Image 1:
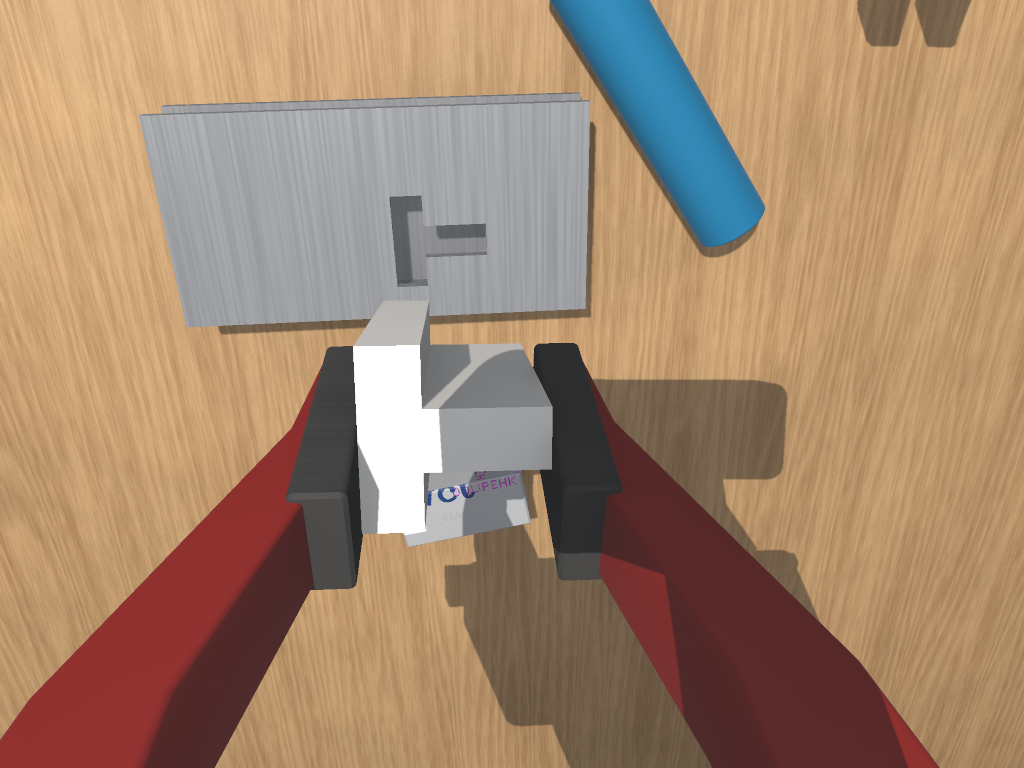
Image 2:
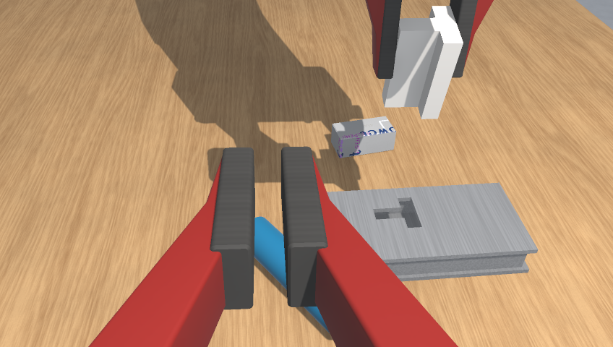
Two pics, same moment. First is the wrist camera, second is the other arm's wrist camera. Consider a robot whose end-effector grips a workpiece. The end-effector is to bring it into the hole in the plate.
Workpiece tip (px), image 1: (453, 366)
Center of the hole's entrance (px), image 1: (440, 241)
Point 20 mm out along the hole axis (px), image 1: (439, 265)
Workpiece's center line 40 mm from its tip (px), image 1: (455, 431)
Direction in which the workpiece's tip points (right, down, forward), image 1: [-0.08, -0.23, 0.97]
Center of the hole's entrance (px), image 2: (395, 212)
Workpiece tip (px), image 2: (407, 100)
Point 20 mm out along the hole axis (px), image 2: (400, 186)
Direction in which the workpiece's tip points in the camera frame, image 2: [-0.03, 0.59, 0.81]
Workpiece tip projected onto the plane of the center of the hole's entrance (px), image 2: (389, 211)
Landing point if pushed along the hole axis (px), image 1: (452, 245)

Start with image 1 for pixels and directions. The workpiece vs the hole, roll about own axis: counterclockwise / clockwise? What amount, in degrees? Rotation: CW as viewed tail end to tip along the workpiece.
Clockwise, 2°

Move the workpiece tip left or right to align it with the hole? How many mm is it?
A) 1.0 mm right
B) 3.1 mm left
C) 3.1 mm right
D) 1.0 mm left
B

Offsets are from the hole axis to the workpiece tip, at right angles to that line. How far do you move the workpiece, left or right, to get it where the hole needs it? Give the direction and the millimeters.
3.1 mm left

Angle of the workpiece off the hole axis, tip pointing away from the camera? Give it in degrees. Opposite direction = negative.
14

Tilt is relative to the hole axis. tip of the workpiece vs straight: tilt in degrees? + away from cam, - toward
+14°

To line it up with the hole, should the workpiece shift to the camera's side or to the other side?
the camera's side

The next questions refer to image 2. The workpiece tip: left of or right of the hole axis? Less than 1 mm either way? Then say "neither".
Left

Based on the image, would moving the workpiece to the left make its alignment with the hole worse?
Yes
